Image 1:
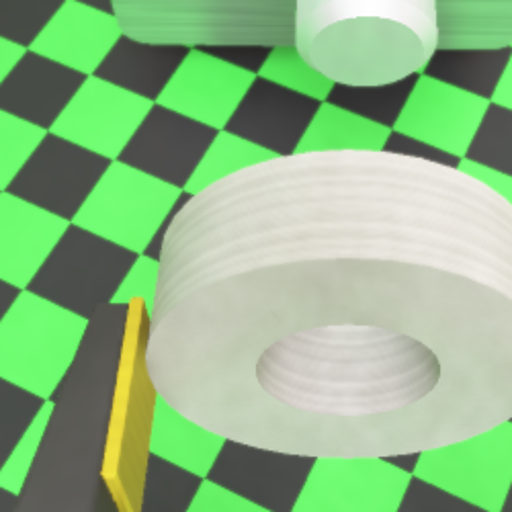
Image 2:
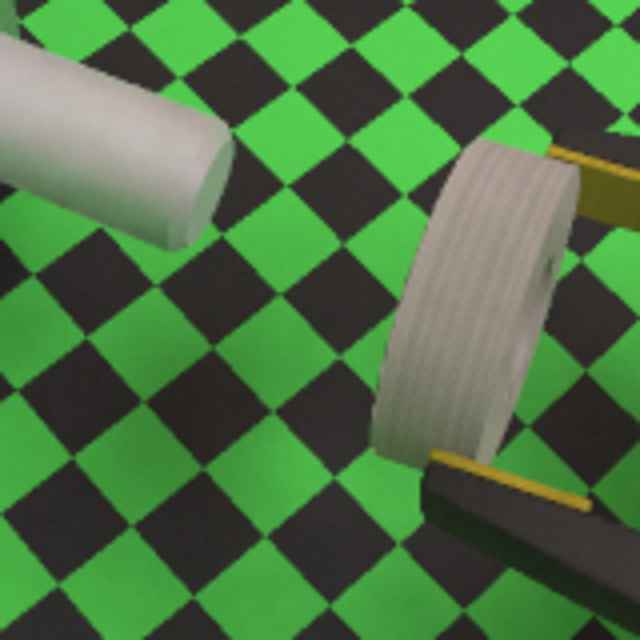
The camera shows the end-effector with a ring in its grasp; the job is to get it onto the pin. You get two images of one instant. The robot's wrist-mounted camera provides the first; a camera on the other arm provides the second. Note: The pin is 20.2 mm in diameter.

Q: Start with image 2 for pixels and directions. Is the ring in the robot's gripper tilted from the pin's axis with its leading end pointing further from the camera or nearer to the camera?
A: Further
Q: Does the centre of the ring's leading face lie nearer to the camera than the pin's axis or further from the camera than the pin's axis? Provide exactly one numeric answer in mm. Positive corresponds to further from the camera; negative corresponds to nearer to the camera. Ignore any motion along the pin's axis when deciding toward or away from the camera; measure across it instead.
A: -2
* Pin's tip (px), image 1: [366, 52]
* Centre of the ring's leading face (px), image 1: [348, 270]
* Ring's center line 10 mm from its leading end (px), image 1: [348, 341]
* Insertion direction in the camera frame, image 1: [0.00, -0.85, 0.52]
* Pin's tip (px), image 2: [210, 192]
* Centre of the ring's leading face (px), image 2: [431, 297]
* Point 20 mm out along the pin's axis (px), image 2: [342, 245]
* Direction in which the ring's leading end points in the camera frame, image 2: [-0.92, -0.29, 0.26]
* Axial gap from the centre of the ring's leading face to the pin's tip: 34 mm
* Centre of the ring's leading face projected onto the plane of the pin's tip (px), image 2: [203, 205]
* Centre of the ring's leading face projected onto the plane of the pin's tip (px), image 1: [348, 50]
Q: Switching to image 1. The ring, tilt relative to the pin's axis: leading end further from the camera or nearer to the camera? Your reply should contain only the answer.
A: Further
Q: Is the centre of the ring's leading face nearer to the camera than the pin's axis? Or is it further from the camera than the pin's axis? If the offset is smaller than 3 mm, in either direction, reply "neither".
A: neither
